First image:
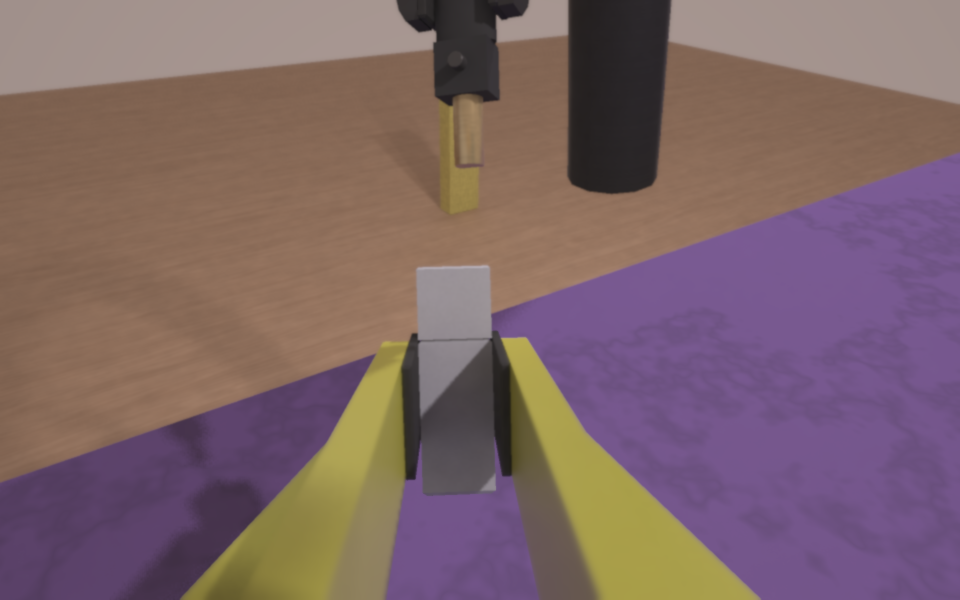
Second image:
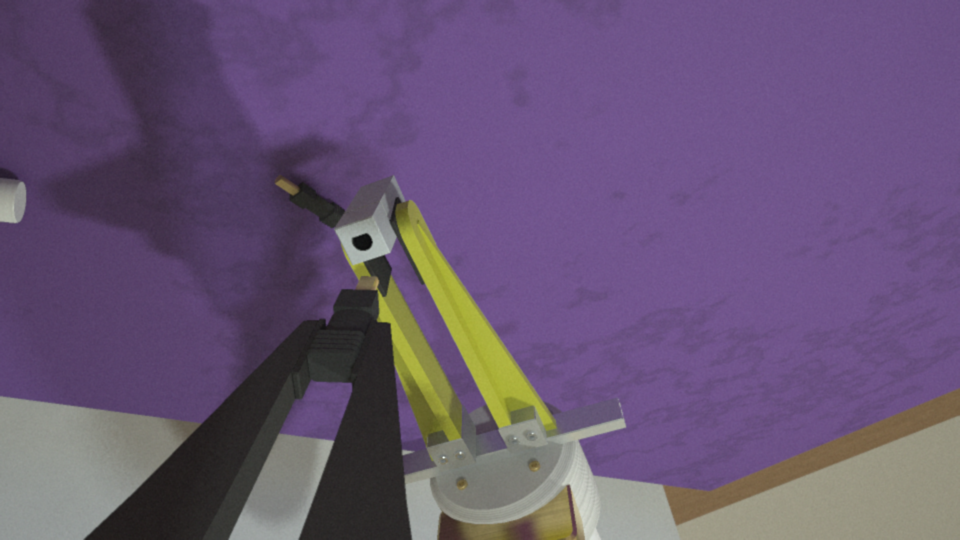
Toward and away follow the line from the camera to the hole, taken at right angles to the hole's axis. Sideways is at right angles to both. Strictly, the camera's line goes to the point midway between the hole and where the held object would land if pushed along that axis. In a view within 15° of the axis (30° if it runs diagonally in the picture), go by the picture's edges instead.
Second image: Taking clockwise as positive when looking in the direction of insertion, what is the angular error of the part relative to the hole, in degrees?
21°

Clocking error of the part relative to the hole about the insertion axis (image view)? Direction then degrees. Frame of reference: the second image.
CW 21 deg

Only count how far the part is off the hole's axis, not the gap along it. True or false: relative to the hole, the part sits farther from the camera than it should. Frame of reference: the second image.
True

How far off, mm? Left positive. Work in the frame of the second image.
-7.2 mm

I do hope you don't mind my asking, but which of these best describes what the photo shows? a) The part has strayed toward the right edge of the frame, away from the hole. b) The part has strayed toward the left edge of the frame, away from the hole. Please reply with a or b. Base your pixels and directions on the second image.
a

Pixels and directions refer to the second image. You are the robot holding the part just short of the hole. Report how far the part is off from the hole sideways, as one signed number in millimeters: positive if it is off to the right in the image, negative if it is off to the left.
+7.2 mm
